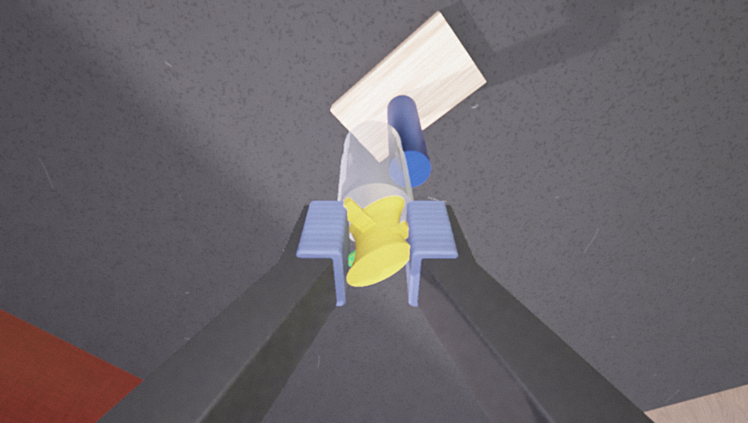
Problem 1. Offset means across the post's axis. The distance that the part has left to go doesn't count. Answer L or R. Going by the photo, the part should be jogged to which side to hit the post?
R
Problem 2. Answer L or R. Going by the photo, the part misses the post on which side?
L
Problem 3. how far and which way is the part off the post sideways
13.5 mm left
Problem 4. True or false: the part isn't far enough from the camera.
True
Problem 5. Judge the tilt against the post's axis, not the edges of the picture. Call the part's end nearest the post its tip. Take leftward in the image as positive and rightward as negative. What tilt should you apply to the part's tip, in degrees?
-2°
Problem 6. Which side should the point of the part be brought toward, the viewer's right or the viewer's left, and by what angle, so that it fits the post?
The viewer's right, 2°
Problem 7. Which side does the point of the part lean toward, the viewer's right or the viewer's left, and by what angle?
The viewer's left, 2°
